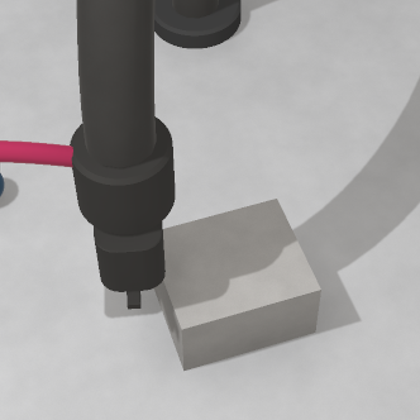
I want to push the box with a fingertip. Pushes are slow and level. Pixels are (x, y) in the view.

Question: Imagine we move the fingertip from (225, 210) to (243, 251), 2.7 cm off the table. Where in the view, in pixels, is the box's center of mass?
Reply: (231, 283)

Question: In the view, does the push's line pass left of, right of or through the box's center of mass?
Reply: Right of it

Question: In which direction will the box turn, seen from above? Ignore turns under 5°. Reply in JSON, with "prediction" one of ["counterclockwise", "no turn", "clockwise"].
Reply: {"prediction": "clockwise"}
